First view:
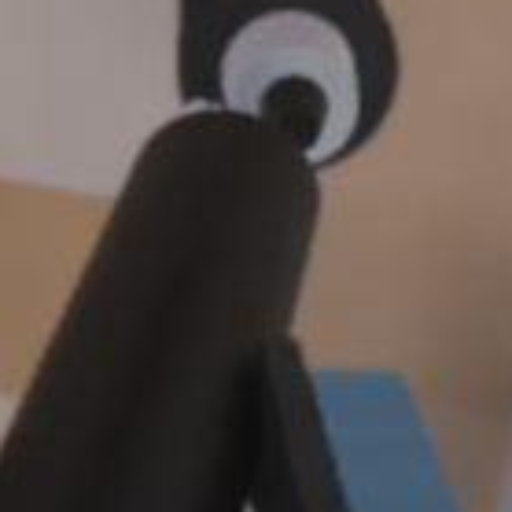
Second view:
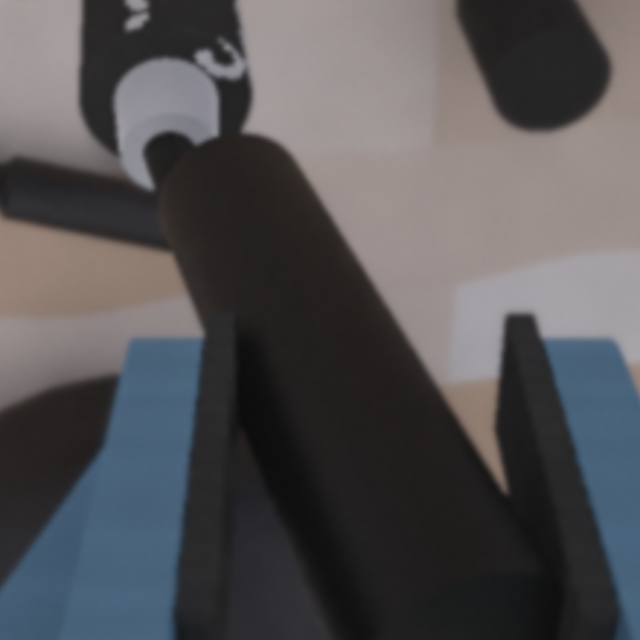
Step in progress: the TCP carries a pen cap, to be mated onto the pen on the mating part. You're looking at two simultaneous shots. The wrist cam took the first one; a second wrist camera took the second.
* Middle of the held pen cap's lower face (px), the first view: (225, 192)
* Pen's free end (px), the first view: (298, 132)
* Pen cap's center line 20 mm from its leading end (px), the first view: (161, 371)
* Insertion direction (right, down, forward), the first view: [0.12, -0.35, 0.93]
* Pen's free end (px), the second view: (172, 190)
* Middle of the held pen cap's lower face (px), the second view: (231, 198)
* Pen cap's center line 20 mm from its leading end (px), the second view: (304, 343)
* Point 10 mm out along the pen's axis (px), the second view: (176, 269)
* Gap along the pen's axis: 4.9 mm
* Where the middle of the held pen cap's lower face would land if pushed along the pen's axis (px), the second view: (226, 161)
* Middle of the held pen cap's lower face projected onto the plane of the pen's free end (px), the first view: (223, 166)

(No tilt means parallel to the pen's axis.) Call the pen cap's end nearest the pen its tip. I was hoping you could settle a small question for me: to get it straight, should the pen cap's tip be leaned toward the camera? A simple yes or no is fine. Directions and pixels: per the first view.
No

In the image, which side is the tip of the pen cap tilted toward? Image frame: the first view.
Right

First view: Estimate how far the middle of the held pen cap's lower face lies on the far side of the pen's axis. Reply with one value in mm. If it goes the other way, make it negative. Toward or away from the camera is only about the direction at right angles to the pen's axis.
+1.7

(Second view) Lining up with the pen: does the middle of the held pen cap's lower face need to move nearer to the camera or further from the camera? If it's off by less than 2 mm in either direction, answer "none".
Further

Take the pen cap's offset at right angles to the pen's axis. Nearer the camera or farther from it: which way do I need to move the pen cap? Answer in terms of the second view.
Farther from it.
